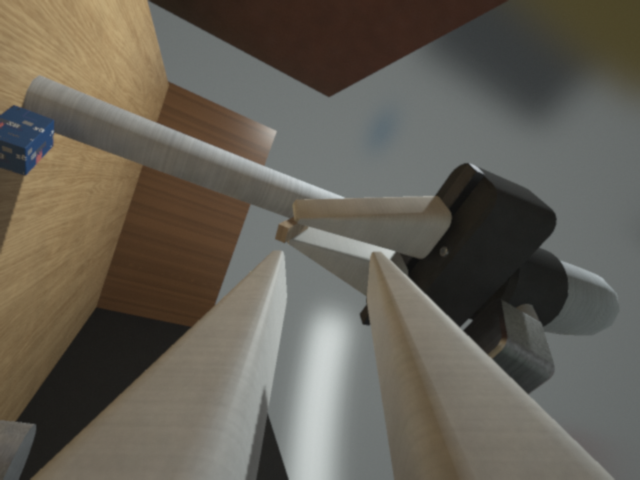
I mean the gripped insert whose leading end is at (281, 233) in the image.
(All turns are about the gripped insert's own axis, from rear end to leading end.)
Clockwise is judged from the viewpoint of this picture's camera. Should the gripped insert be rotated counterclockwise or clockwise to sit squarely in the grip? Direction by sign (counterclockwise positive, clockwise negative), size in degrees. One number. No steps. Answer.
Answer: -11
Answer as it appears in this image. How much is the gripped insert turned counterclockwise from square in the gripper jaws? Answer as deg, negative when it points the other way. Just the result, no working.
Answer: 11
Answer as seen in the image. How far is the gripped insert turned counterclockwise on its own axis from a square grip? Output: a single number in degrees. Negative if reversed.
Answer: 11
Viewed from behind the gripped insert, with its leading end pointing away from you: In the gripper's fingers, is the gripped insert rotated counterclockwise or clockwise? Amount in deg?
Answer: 11° clockwise
